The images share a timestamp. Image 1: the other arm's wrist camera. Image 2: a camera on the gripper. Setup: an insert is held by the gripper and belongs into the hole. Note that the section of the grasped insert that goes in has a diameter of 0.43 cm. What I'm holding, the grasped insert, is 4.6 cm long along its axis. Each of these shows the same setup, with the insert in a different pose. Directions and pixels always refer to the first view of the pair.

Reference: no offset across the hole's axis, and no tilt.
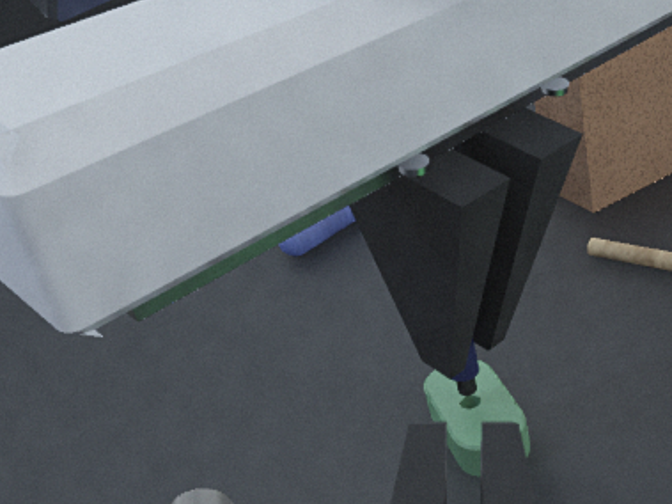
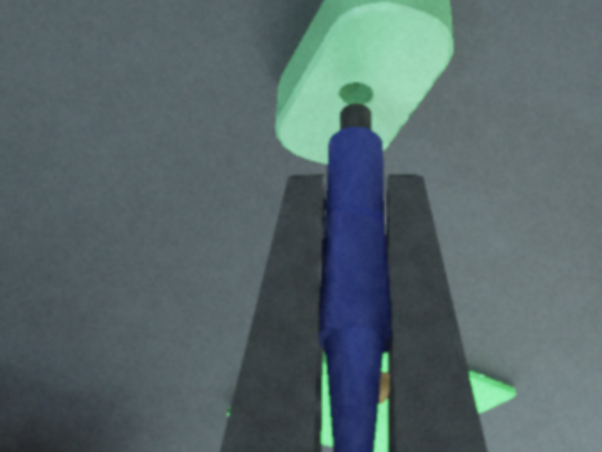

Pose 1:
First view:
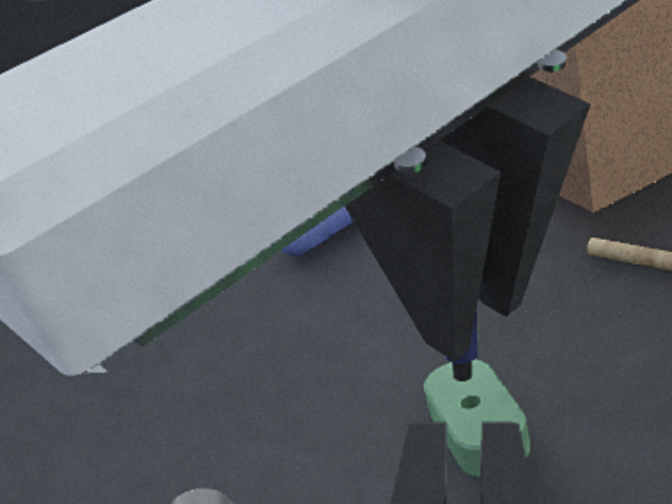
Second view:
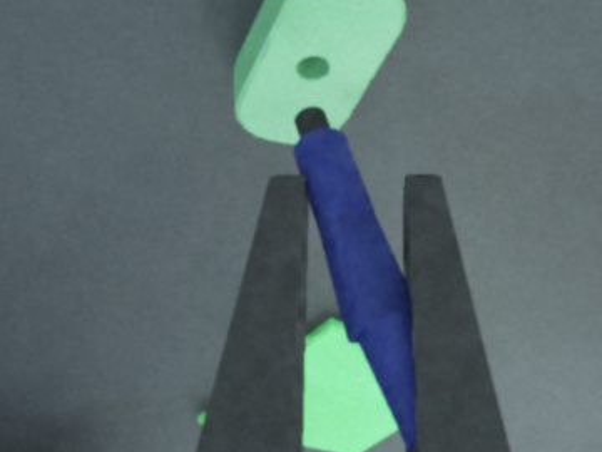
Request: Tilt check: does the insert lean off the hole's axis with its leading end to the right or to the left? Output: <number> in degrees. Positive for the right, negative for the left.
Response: -8

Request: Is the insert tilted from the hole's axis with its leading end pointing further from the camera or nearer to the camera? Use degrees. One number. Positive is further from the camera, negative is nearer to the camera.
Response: -6

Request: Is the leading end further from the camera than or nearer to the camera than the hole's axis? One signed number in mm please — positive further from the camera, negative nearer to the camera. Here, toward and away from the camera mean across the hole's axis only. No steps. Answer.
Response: -1.2
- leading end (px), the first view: (462, 376)
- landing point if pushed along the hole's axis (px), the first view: (469, 405)
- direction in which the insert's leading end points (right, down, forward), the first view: [-0.01, 0.88, 0.47]

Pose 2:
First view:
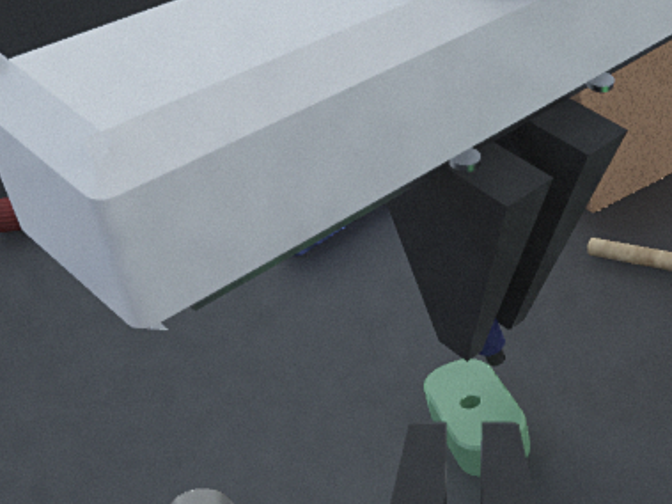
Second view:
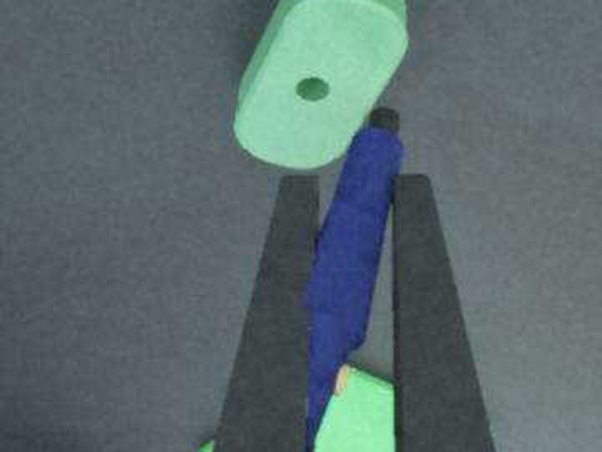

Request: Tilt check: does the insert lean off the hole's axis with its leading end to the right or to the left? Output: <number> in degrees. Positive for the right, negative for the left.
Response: 9

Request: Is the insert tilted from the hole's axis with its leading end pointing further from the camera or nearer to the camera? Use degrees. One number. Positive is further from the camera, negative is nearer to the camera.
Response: 9

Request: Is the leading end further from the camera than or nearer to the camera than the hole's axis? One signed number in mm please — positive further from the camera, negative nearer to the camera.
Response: 6.1
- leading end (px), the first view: (496, 359)
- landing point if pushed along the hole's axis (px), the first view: (500, 378)
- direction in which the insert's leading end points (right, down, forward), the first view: [0.23, 0.66, 0.71]
